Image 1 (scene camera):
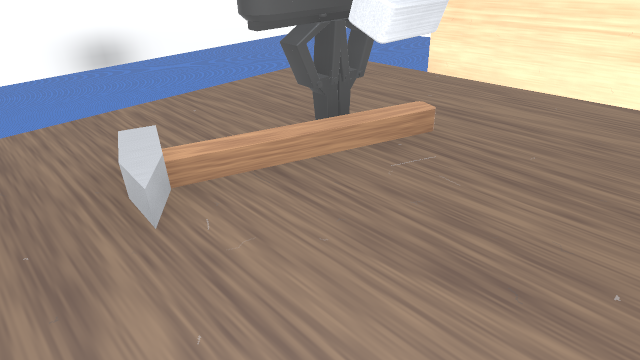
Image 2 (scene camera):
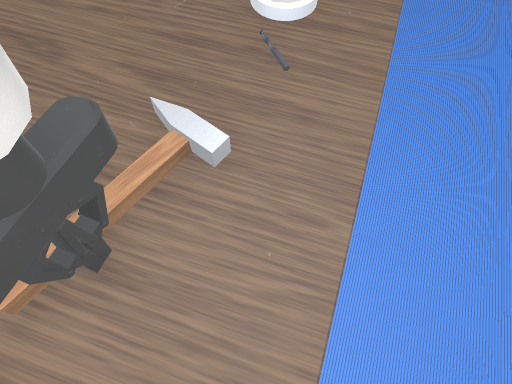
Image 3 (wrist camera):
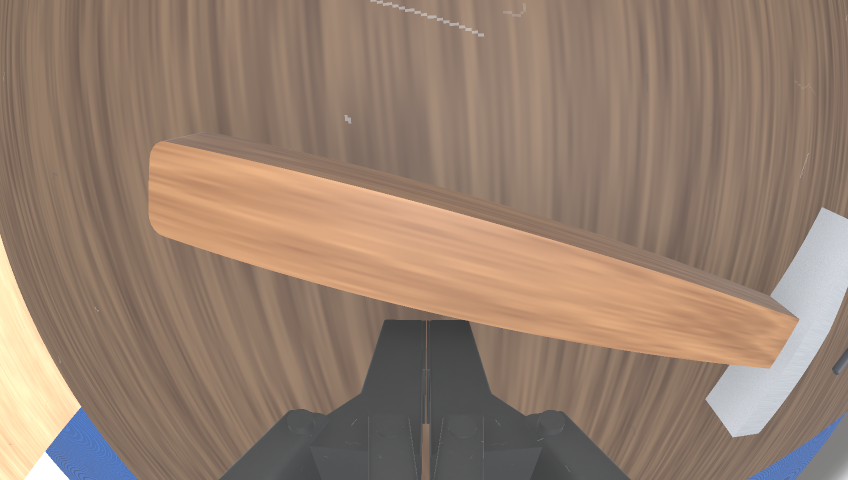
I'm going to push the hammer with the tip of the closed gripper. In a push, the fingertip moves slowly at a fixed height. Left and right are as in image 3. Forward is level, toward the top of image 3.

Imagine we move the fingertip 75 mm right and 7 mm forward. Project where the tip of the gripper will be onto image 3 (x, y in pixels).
(678, 312)

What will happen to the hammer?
It slides, and turns clockwise by about 15° (seen from above).
